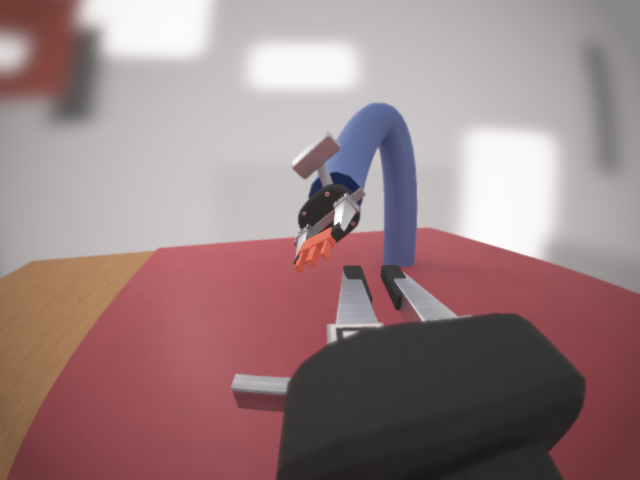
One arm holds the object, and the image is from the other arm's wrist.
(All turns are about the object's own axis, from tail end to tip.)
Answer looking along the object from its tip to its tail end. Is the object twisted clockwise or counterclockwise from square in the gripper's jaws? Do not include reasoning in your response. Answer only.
Clockwise

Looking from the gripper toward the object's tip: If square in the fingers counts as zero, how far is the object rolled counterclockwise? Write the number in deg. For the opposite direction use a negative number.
10

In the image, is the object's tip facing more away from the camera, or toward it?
Toward

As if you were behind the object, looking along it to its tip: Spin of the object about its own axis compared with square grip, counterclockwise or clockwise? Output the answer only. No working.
Counterclockwise

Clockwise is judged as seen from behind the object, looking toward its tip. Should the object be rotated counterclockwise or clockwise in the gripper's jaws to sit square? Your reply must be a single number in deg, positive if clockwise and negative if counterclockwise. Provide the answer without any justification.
10
